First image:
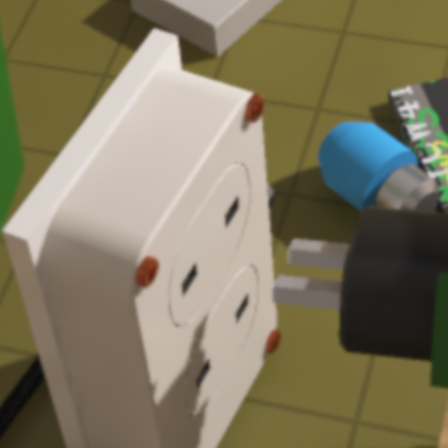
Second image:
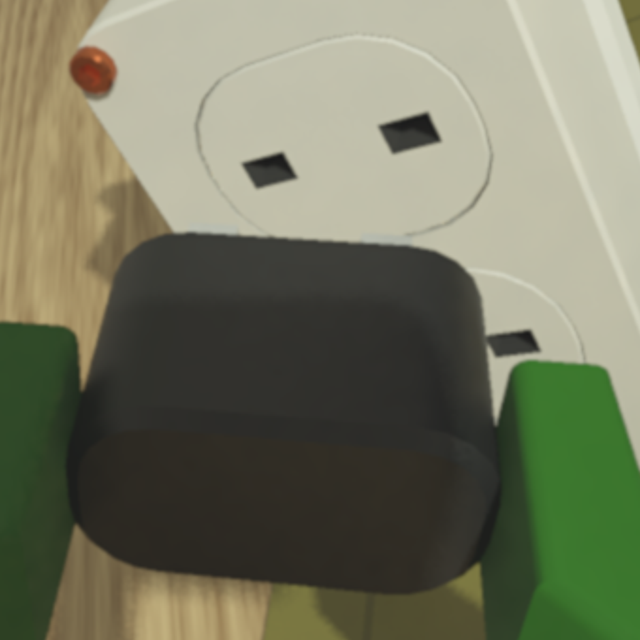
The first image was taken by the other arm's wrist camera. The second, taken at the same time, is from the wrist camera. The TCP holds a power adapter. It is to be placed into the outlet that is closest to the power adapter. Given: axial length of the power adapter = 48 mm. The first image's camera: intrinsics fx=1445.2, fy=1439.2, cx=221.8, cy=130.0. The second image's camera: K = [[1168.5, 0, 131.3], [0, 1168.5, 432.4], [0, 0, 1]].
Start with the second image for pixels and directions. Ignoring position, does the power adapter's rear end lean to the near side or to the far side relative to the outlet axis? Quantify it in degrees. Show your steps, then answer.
If it were straight, the power adapter would be seen about 45° from end-on
It's seen about 34° from end-on
Its rear end leans 45 - 34 = 11° to the near side, so its tip points to the far side
=> Near side, 11 deg
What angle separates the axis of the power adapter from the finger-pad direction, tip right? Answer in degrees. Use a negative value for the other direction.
0
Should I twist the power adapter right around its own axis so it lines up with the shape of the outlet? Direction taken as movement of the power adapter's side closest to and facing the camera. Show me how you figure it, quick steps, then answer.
Across its tip, its midline runs from (189, 233) to (409, 246)
Matched to the outlet, that would run from (203, 277) to (402, 198)
So it's rolled about 30° right
=> No
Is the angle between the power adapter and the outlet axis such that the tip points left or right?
Left
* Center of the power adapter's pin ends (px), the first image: (282, 269)
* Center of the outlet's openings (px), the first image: (211, 244)
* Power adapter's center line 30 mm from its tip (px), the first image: (412, 282)
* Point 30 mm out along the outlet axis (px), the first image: (327, 286)
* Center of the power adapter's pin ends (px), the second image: (298, 239)
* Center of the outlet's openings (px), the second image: (336, 152)
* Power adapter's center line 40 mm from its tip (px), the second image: (280, 456)
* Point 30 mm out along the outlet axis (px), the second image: (271, 302)
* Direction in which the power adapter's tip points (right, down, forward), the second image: [0.15, -0.69, 0.71]
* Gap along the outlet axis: 18.4 mm
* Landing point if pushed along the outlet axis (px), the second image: (336, 151)
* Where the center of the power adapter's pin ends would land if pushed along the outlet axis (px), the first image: (211, 244)
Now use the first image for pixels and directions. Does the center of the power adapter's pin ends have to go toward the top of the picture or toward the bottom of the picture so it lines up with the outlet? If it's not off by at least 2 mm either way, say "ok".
ok
